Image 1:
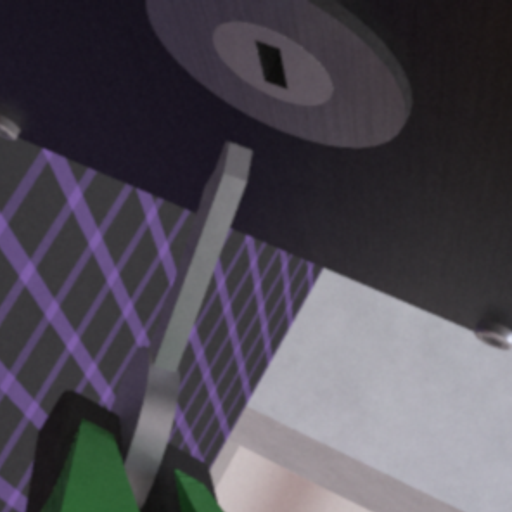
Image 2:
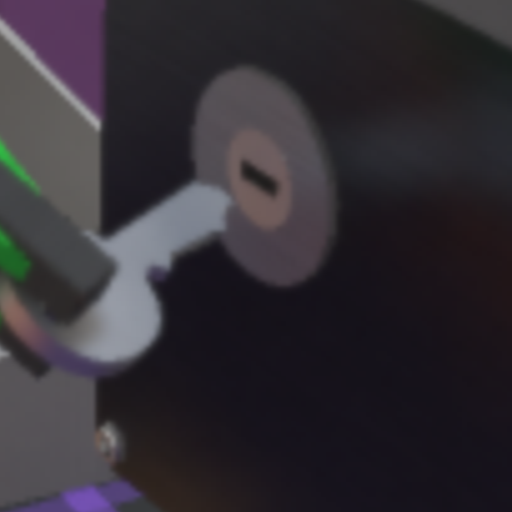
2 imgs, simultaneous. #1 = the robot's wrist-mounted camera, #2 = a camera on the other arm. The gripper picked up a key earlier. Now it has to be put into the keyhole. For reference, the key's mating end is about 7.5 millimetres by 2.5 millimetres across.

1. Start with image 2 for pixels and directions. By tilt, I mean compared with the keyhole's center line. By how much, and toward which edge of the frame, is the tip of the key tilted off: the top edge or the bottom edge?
11° toward the top edge
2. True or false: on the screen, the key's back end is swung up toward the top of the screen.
False
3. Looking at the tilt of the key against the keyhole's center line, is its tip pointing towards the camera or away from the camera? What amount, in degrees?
away, 19°
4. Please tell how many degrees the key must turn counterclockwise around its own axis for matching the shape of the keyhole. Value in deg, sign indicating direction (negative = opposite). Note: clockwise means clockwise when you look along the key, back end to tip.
30
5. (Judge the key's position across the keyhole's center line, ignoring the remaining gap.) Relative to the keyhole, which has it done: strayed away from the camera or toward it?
toward
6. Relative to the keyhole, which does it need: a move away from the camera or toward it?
away
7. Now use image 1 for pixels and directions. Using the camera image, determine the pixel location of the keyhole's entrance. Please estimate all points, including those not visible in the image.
(272, 65)
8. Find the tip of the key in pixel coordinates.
(239, 145)
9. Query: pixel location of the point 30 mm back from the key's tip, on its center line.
(143, 408)
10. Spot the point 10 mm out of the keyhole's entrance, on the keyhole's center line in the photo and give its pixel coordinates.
(226, 149)
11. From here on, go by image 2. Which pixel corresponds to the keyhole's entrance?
(259, 179)
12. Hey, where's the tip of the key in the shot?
(222, 201)
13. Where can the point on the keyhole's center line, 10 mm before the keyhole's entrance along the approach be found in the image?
(198, 197)
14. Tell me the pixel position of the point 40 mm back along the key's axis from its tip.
(46, 322)
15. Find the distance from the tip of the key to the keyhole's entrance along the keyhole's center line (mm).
8 mm
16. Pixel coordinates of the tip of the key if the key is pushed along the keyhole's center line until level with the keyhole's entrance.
(271, 186)
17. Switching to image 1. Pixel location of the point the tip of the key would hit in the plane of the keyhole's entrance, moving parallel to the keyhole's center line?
(275, 78)
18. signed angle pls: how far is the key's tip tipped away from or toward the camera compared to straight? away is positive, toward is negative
-20°
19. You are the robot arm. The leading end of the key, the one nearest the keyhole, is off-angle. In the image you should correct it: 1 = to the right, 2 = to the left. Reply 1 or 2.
1
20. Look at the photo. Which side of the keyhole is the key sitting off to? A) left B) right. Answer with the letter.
B
